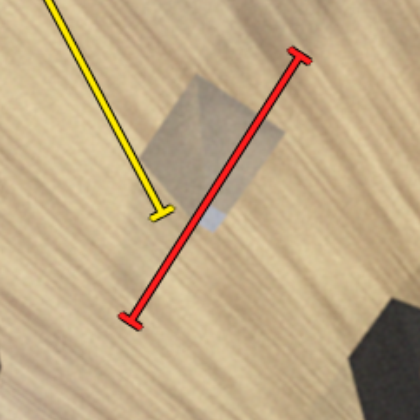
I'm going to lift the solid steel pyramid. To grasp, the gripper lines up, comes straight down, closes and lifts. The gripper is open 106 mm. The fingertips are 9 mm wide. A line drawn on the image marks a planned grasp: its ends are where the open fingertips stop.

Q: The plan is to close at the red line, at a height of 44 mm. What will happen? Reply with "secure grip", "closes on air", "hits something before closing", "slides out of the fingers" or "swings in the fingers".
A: secure grip
